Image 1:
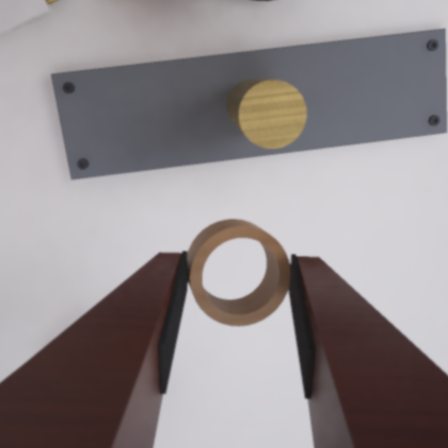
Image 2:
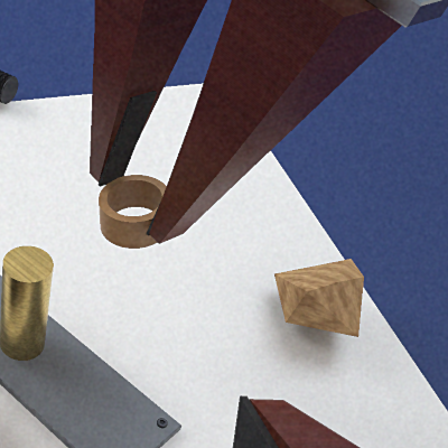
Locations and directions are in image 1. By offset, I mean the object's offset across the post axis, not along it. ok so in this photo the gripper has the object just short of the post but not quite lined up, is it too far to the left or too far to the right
too far to the left
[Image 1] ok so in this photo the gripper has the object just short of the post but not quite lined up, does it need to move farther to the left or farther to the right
farther to the right
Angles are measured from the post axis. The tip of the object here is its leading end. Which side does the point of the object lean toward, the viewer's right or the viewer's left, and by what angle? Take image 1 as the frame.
The viewer's left, 6°
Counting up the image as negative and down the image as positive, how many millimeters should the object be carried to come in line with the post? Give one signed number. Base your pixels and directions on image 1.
-40.4 mm
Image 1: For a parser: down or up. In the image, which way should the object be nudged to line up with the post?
up
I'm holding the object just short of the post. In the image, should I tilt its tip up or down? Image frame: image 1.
Up
